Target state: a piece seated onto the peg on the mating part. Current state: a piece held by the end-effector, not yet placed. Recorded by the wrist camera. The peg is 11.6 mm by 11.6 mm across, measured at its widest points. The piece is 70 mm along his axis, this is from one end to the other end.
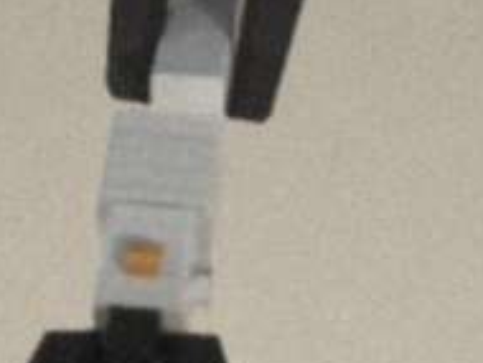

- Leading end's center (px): [169, 145]
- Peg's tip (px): [187, 107]
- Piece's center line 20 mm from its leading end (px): [151, 257]
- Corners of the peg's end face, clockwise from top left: [151, 72], [225, 78], [222, 140], [150, 135]
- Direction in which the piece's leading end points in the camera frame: [0.08, -0.83, 0.55]
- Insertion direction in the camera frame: [0.05, -0.62, 0.78]
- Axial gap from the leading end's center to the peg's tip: 15 mm
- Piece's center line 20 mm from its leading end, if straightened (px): [153, 226]
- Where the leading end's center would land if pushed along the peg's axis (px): [180, 92]

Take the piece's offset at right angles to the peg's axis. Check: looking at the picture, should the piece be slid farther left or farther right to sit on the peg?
Farther right

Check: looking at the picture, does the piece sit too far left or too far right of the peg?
Too far left

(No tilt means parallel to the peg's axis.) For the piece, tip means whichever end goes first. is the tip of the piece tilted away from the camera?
no

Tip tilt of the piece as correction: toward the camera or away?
As correction, the tip should be tilted 18° away from the camera.

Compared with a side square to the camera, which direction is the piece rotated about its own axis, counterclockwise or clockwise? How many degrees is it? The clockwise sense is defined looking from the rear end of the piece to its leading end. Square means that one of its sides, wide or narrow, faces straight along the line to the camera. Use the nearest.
7° counterclockwise

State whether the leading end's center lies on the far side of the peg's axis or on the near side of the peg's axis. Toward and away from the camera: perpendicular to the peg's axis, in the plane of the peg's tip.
Near side

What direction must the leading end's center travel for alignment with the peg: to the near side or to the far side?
Far side
